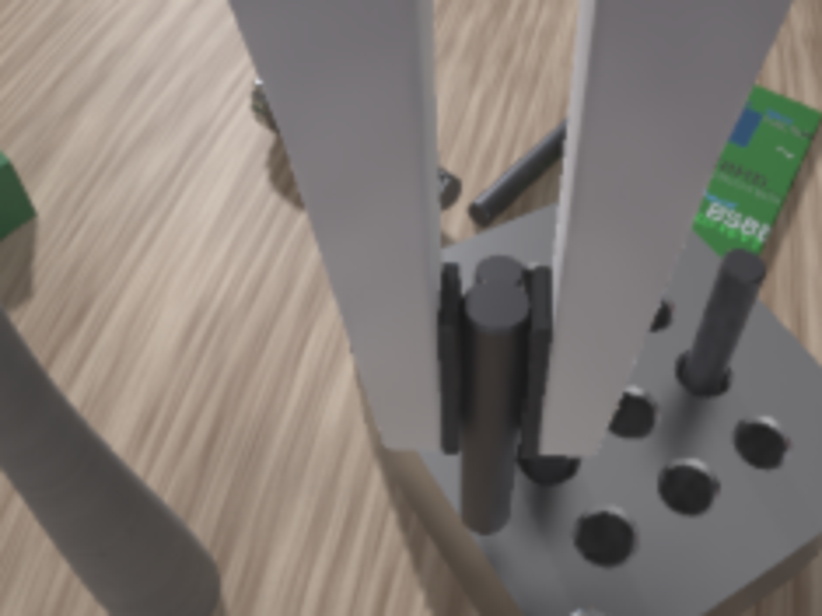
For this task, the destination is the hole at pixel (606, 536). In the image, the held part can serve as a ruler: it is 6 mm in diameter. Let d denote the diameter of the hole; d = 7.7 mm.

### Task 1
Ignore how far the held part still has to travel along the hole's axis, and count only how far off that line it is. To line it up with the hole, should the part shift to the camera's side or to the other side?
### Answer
the other side
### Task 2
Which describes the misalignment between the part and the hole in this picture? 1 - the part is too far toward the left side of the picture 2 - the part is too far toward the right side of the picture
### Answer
1
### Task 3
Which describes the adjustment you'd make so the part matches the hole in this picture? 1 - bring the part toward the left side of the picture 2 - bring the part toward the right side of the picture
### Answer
2
